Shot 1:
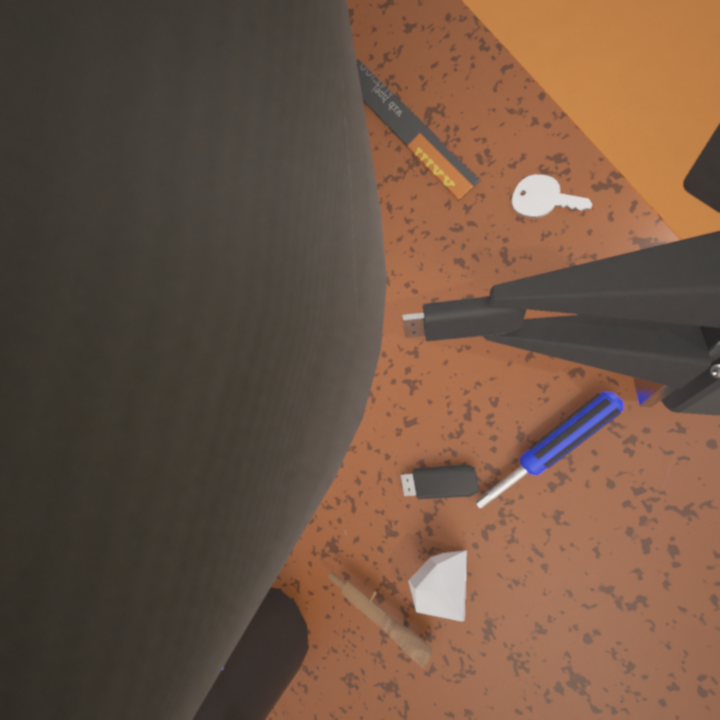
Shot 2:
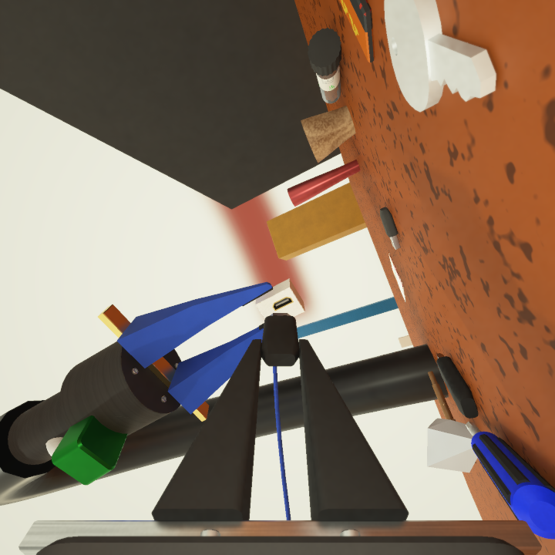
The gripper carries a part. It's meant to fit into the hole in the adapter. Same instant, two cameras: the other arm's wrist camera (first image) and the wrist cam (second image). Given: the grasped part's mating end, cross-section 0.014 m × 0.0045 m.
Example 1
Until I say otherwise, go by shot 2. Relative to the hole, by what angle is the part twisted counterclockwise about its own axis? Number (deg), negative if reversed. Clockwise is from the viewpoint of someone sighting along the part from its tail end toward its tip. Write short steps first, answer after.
Across its tip, its midline runs from (269, 316) to (290, 316)
Matched to the hole, that would run from (271, 320) to (289, 311)
So it's rolled about 30° clockwise
Final answer: -30
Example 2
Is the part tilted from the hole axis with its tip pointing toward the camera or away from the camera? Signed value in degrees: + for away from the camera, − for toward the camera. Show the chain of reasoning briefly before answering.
If it were straight, the part would be seen about 32° from end-on
It's seen about 26° from end-on
Its tail end leans 32 - 26 = 6° toward the camera, so its tip points away from the camera
Final answer: 6
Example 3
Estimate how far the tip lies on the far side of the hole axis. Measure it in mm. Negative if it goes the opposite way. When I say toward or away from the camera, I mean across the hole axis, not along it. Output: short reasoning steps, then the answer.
Shot 2: tip at (280, 316), hole at (282, 303)
Shot 1: tip at (403, 325), hole at (347, 336)
Let g be the gap along the axis, d the offset away from shot 2's camera, and s the offset to the right in shot 2
s ≈ -1.5 mm
In shot 2 it looks 8.5 mm out along the axis: 0.49 g + 0.87 d + 0.01 s = 8.5
In shot 1 it looks 25.0 mm out along the axis: 0.96 g - 0.14 d + 0.22 s = 25.0
Solving: g = 25.7 mm, d = -4.7 mm
Final answer: -4.7
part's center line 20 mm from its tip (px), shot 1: (449, 320)
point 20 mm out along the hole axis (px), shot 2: (282, 317)
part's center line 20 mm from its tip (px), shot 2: (280, 330)
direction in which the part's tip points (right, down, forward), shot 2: [0.00, -0.33, 0.95]
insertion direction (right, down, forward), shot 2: [0.00, -0.42, 0.91]
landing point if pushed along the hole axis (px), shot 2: (280, 297)
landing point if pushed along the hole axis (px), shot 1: (348, 326)
